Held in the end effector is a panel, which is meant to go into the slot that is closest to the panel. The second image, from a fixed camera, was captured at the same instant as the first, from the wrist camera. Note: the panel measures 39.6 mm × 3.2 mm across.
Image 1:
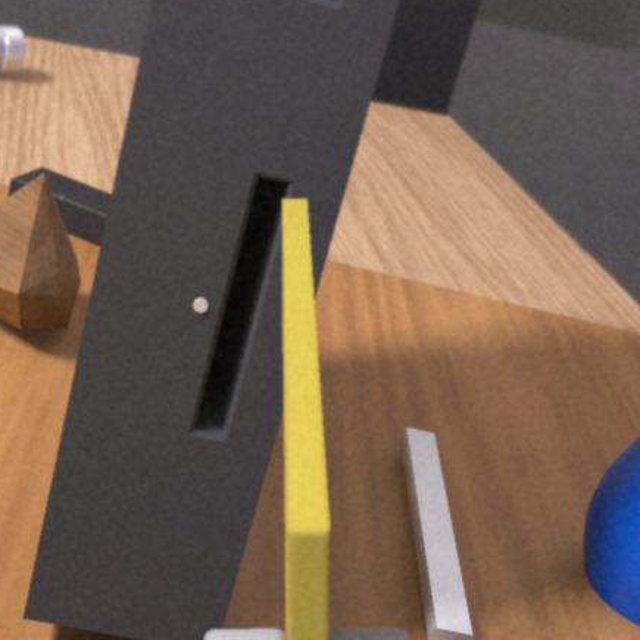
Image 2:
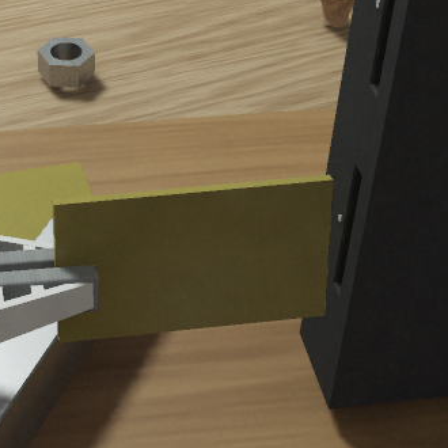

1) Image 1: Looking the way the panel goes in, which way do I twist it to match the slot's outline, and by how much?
Clockwise, 14°

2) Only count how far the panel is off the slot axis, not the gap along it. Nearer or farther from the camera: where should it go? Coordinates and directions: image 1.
farther

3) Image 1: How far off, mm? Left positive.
-8 mm
